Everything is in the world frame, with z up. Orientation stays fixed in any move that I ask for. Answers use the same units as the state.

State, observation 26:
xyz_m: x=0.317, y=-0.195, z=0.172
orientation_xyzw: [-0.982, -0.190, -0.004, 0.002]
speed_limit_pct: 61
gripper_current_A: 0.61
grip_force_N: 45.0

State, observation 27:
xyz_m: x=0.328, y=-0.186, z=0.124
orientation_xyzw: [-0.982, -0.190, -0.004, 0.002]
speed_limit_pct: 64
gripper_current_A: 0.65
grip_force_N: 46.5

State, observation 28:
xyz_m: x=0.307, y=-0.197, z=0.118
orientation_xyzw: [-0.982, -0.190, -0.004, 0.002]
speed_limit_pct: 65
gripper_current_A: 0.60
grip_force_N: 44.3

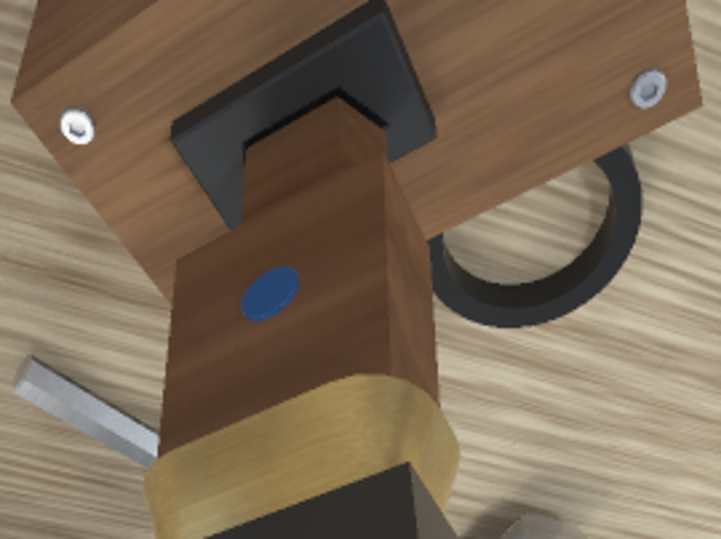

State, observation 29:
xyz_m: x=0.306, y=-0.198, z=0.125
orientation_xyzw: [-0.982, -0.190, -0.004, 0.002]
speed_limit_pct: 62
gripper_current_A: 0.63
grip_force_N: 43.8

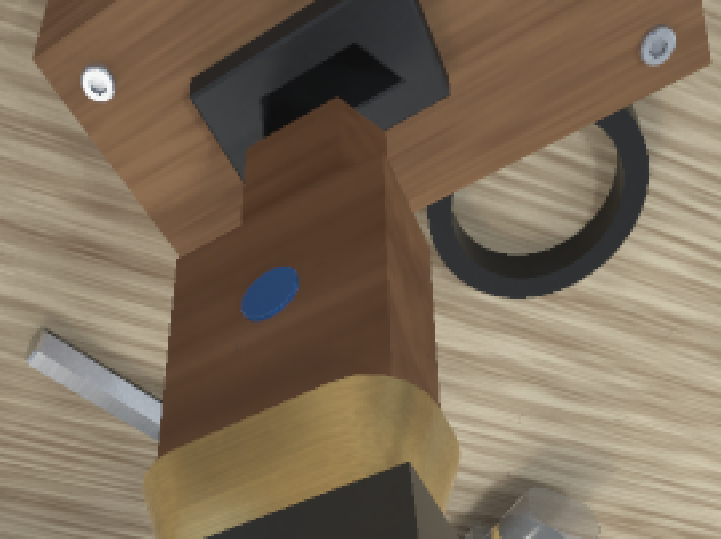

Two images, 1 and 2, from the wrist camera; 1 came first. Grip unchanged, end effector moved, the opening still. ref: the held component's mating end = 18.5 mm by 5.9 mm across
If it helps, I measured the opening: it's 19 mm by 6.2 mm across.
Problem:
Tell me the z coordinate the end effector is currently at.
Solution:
0.125

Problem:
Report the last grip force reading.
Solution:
43.8 N
